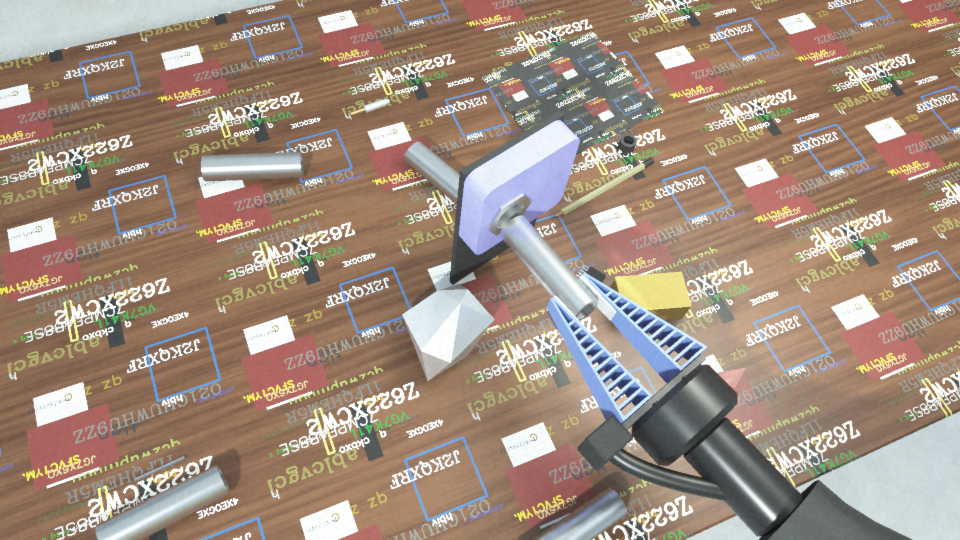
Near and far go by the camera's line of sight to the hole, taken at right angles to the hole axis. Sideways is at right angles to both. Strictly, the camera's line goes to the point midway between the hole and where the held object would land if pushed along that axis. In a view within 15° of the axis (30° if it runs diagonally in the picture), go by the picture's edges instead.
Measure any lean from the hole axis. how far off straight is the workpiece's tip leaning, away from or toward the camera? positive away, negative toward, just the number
+5°
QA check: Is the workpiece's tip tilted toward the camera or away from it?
The tip is tilted 5° away from the camera.
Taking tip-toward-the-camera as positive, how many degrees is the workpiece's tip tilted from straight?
-5 degrees
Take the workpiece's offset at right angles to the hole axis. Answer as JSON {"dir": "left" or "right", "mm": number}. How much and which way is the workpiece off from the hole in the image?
{"dir": "left", "mm": 5}
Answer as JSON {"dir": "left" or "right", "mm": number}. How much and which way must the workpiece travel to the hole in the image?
{"dir": "right", "mm": 5}
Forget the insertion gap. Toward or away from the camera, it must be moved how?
Toward the camera
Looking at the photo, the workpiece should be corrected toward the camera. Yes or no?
Yes
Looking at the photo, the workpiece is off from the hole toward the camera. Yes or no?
No
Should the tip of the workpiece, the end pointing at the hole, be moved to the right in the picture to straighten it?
No
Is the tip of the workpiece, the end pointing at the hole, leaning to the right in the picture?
Yes
